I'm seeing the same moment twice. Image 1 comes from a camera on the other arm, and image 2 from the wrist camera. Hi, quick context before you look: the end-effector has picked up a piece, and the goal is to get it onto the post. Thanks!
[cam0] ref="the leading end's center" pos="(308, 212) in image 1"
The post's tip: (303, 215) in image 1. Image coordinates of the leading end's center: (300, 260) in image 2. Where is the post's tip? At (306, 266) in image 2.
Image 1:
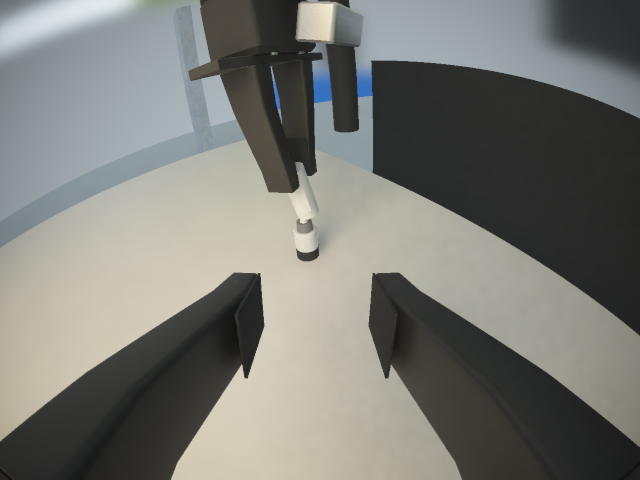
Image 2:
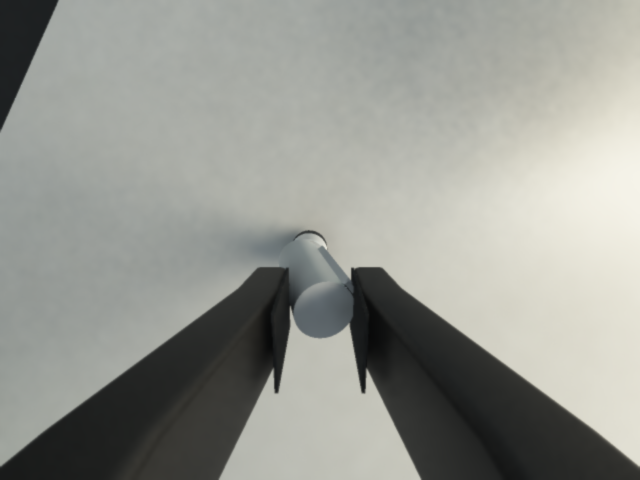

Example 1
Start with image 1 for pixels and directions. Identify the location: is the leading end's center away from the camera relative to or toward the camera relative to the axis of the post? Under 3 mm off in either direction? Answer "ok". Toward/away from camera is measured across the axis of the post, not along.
ok
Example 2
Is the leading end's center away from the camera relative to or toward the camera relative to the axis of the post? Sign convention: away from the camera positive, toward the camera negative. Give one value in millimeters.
+0.5
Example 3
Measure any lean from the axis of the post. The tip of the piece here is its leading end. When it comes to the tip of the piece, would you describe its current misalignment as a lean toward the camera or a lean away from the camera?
Away
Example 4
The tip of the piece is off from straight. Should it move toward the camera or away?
toward
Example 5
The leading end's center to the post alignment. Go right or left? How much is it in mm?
Left, 4.2 mm
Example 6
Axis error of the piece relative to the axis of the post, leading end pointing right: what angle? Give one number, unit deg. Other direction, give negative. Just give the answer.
+12
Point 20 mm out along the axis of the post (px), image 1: (300, 193)
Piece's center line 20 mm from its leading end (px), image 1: (300, 192)
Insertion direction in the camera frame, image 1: [0.08, 0.79, 0.60]
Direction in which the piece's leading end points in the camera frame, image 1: [0.27, 0.66, 0.70]
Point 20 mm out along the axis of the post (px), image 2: (303, 281)
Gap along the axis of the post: 2.4 mm
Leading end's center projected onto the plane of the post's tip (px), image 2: (300, 258)
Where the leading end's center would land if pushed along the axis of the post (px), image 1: (308, 214)
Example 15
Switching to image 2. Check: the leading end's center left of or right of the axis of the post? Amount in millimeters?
Left, 2.5 mm
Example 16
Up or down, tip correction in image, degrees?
Down 6°
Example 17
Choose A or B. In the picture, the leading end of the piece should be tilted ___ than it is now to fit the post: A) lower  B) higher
A
